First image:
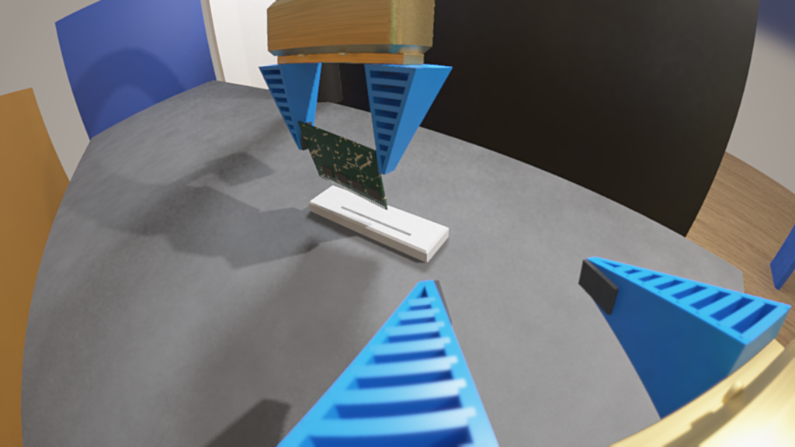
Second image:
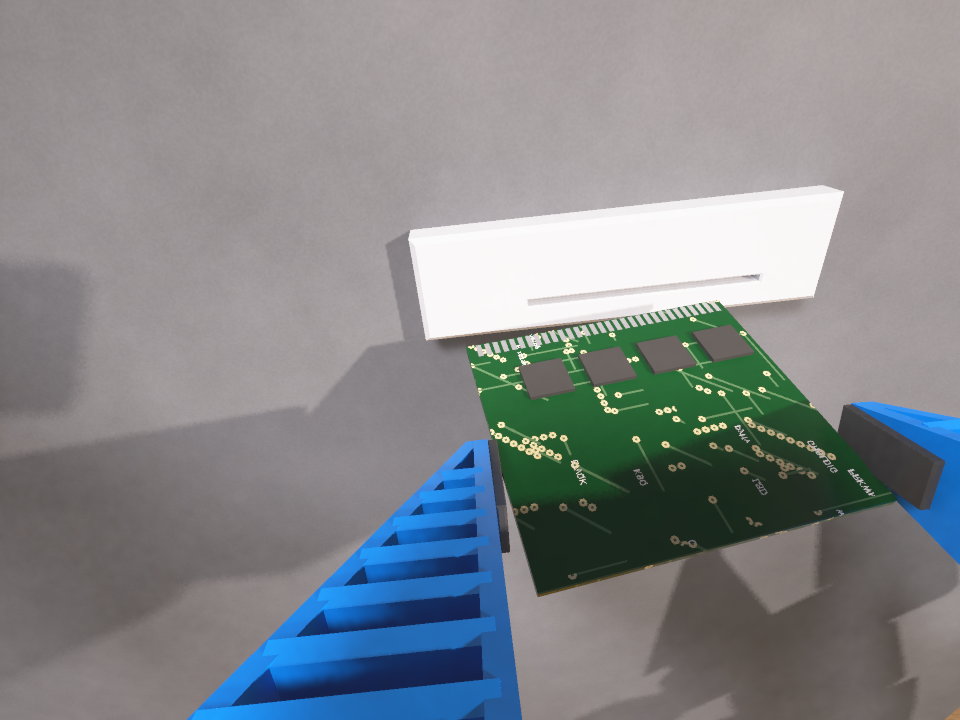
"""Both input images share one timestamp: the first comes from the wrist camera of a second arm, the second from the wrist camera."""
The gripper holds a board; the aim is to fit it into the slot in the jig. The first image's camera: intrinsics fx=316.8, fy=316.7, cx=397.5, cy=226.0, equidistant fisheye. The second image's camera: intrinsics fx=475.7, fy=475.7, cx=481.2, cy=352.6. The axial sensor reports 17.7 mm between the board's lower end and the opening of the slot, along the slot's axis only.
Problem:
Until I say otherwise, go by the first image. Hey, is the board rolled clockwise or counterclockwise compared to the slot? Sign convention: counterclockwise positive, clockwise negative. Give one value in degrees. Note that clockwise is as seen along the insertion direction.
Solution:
-1

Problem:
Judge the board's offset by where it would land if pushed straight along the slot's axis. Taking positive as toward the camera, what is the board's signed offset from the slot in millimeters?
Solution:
-13.7 mm

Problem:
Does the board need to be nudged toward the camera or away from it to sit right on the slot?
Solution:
Toward it

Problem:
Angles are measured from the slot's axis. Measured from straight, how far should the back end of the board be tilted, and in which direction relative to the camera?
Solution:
17°, away from the camera
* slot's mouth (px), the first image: (372, 219)
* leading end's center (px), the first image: (351, 191)
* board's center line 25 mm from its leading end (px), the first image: (343, 168)
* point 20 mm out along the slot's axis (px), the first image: (370, 196)
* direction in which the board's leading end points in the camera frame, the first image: [0.09, 0.54, 0.84]
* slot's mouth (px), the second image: (644, 291)
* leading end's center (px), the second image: (595, 324)
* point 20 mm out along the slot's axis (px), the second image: (674, 323)
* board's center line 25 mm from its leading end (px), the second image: (642, 403)
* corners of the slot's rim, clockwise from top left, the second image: (530, 300), (758, 275), (756, 281), (531, 306)
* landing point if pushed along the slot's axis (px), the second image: (578, 295)
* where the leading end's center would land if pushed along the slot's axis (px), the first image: (354, 211)
